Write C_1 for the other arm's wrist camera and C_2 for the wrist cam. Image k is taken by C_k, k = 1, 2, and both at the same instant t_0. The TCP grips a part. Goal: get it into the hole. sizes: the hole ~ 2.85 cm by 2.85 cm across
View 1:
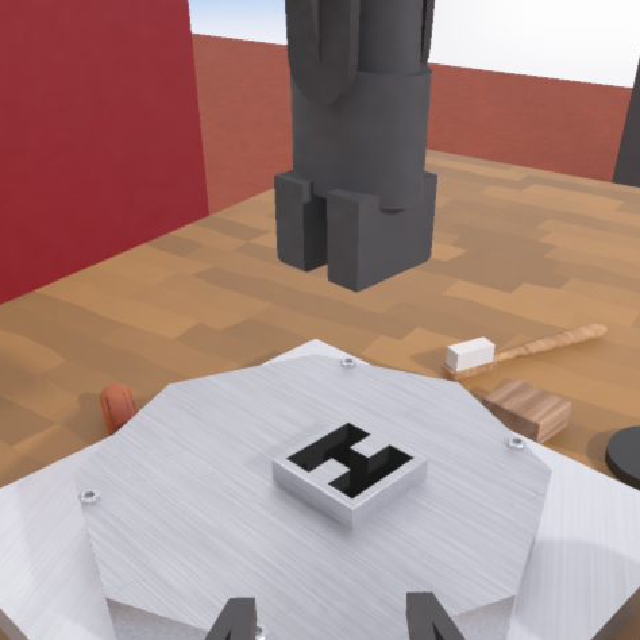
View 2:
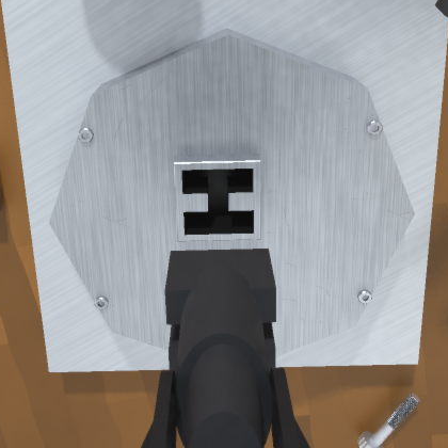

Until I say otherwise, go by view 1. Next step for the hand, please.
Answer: It's lined up and straight, so slide it straight in.
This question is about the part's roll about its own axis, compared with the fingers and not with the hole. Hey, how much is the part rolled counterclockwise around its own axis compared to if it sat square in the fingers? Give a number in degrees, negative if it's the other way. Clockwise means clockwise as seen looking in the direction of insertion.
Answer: 0
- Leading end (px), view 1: (354, 261)
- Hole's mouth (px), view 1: (350, 458)
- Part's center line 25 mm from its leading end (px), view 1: (356, 161)
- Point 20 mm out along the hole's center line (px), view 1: (351, 403)
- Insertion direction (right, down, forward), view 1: [0.00, 0.78, 0.62]
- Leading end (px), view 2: (220, 290)
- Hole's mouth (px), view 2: (218, 202)
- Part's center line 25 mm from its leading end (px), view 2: (221, 344)
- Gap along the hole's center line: 64 mm
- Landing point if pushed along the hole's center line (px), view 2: (218, 202)
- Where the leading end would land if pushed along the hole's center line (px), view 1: (350, 458)
